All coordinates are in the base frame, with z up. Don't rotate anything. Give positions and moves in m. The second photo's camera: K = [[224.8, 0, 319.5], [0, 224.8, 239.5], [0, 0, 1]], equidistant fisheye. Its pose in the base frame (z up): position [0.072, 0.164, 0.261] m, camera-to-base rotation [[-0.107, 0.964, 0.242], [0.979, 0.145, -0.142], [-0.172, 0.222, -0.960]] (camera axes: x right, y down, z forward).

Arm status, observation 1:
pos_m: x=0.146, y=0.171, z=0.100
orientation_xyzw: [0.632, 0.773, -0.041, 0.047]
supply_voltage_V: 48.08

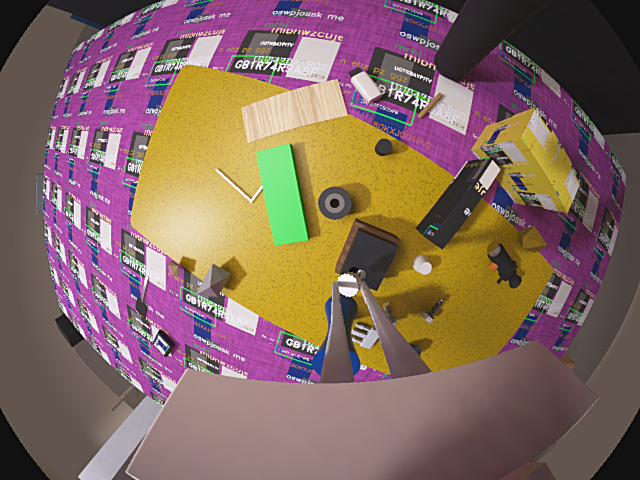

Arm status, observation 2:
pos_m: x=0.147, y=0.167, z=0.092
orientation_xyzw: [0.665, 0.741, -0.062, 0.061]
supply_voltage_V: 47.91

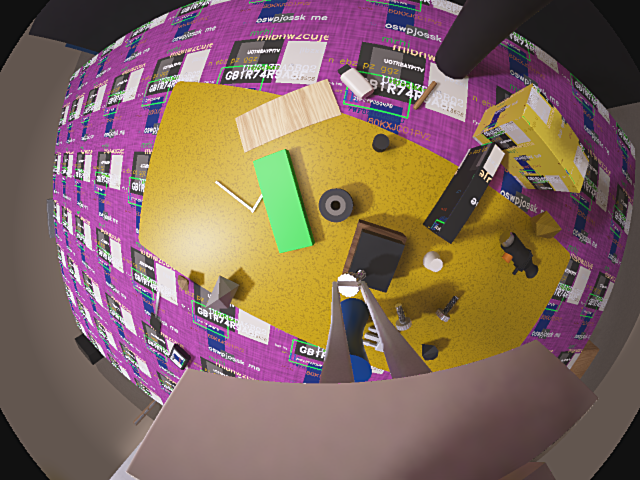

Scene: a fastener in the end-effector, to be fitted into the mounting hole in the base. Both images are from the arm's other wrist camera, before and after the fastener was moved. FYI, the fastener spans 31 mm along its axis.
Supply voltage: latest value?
47.91 V

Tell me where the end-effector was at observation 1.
x=0.146, y=0.171, z=0.100

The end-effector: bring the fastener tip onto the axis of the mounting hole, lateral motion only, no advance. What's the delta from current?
x=0.002, y=-0.002, z=0.000
